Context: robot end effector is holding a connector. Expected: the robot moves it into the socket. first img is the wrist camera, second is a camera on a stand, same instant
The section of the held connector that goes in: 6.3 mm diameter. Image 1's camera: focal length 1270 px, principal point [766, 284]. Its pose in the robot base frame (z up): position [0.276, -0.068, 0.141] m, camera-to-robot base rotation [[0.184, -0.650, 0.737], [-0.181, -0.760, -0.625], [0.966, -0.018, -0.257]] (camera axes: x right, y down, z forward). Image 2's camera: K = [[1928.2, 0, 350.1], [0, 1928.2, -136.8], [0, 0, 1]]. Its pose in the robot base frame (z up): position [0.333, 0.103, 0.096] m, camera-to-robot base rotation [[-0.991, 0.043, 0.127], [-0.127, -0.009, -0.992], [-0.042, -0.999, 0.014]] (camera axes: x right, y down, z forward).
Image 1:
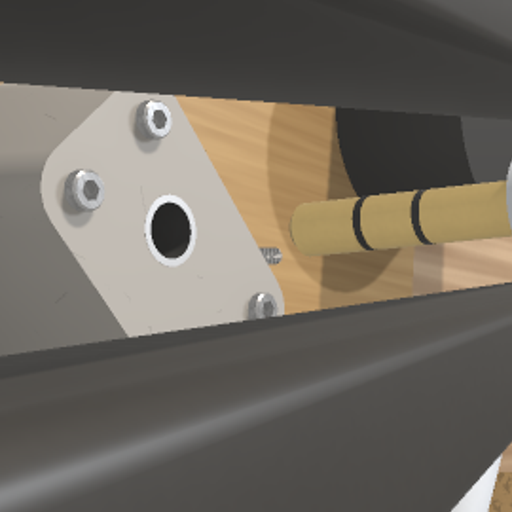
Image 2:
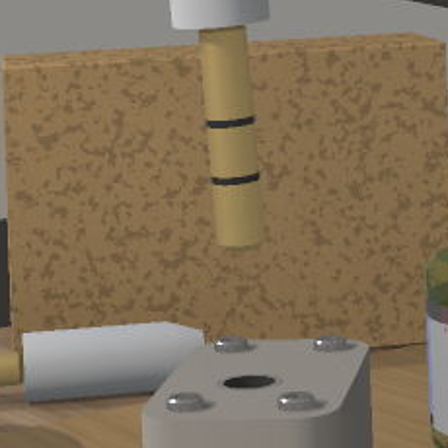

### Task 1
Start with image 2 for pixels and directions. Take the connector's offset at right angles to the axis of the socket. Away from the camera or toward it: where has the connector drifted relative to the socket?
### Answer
Away from it
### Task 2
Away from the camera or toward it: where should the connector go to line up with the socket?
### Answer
Toward it
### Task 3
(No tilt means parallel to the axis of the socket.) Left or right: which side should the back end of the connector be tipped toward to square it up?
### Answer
Right
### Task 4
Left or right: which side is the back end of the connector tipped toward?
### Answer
Left
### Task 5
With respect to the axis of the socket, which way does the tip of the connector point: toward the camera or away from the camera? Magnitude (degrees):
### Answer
Away, 2.2°
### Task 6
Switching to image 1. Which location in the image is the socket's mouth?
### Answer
[171, 230]
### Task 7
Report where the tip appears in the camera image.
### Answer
[300, 230]
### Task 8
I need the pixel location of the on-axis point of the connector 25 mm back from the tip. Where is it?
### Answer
[492, 210]
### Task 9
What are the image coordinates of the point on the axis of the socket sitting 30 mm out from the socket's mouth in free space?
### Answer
[390, 223]
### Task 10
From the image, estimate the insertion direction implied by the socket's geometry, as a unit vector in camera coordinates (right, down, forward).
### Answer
[-0.97, 0.02, 0.26]
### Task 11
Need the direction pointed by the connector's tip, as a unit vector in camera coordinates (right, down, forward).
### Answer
[-0.96, 0.08, 0.26]
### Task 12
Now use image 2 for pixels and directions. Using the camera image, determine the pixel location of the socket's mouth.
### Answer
[249, 382]
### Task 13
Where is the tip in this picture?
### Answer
[242, 248]
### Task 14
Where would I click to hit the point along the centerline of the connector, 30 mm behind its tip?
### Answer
[221, 22]
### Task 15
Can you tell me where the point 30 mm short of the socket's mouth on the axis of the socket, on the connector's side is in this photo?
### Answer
[240, 153]
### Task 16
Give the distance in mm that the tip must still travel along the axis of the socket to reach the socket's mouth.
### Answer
17.4 mm
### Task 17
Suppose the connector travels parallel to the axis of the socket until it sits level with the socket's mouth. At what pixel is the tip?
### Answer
[247, 380]
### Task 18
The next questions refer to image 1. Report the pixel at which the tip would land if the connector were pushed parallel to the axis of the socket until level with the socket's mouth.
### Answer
[176, 234]
